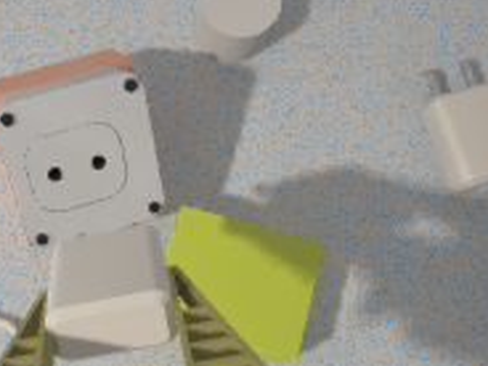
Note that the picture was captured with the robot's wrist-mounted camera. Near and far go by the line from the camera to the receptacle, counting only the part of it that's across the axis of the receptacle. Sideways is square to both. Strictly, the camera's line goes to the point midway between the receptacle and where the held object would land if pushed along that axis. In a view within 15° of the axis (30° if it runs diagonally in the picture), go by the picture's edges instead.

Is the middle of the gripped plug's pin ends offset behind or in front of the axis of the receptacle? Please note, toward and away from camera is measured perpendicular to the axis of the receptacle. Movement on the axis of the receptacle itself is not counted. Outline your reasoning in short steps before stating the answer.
Tip at (108, 233), receptacle at (76, 168)
Gap along the axis ≈ 56.9 mm
Pushed straight in, it lands at (82, 187)
Its miss has a component of 19.2 px away from the viewer
Scale that way ≈ 2.29 px/mm
Offset = 19.2 / 2.29 = 8.4 mm
Answer: behind
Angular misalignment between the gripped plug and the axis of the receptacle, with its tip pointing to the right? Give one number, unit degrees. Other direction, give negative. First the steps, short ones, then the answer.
Tip at (108, 233)
50 mm back along its center line: (110, 306)
If it were straight, that would be at (141, 294)
The difference has a component of 32.5 px to the left
At about 3.5 px/mm, that's 32.5 / 3.5 = 9.3 mm
Its rear end leans asin(9.3 / 50) = 11° that way, so its tip points to the right
Answer: +11
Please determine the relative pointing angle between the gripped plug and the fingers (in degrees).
0 degrees
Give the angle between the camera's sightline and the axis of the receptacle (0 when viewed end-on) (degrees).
17 degrees
